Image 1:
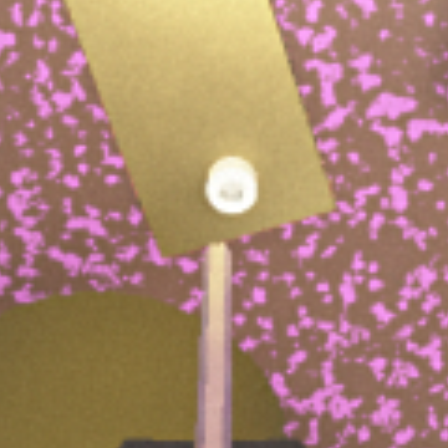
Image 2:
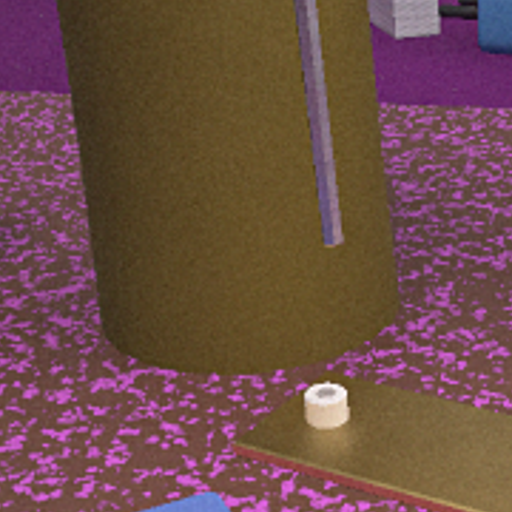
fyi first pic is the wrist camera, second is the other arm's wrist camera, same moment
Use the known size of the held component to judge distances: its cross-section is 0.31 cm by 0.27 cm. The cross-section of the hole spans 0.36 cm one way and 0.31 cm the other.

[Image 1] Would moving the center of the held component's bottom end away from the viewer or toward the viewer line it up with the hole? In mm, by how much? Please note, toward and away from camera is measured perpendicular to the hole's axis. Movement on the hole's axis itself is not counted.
3.6 mm away
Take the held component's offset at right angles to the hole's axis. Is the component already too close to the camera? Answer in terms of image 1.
Yes
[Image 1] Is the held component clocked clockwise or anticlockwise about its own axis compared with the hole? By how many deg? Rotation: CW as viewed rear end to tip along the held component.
Can't tell exactly from this view: probably between 34° clockwise and 9° anticlockwise. A closer look or another angle would help.
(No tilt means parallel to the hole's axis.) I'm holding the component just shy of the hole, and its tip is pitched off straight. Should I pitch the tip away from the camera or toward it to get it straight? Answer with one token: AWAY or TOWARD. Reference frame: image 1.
AWAY
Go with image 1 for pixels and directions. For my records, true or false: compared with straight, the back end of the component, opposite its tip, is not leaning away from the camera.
False
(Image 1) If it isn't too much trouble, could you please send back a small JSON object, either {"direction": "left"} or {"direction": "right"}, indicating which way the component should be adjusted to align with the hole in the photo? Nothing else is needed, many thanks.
{"direction": "right"}
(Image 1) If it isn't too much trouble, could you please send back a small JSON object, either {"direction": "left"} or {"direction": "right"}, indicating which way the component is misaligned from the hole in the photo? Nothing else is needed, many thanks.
{"direction": "left"}
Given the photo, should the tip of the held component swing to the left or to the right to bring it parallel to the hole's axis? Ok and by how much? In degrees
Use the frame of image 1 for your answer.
1° right
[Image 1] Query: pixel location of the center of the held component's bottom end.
(217, 253)
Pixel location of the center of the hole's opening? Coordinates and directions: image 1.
(231, 192)
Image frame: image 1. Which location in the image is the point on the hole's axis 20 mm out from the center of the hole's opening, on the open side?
(229, 258)
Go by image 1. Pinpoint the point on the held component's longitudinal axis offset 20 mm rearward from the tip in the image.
(215, 351)
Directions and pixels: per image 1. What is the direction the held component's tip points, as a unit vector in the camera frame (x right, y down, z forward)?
[-0.03, -0.31, 0.95]
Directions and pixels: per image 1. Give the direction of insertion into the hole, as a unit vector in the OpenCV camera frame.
[-0.01, -0.27, 0.96]
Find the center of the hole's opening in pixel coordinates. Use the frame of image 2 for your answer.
(325, 392)
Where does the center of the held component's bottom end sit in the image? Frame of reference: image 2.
(333, 242)
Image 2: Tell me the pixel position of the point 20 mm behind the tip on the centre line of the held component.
(316, 103)
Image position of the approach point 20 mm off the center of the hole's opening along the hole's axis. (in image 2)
(314, 274)
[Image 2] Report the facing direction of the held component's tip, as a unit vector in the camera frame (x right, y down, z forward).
[0.06, 0.84, 0.53]
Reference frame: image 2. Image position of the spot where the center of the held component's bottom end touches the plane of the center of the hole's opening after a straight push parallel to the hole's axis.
(345, 397)
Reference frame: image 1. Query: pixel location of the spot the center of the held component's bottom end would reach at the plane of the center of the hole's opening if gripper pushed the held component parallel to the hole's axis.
(223, 168)
